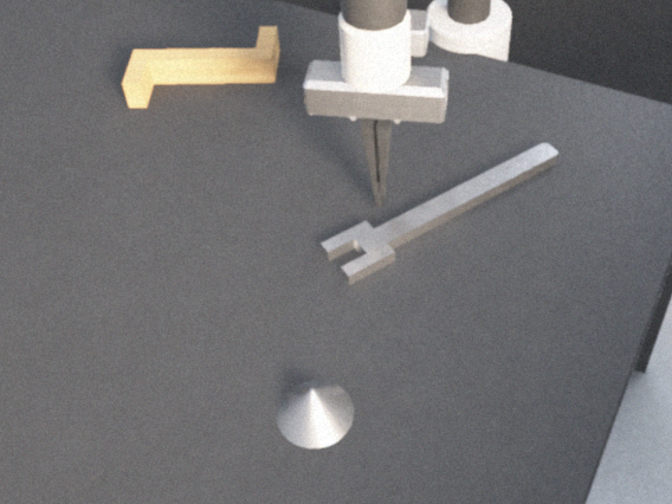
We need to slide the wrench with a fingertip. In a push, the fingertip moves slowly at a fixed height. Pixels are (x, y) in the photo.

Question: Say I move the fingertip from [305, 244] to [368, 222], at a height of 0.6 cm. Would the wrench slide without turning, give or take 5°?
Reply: Yes.
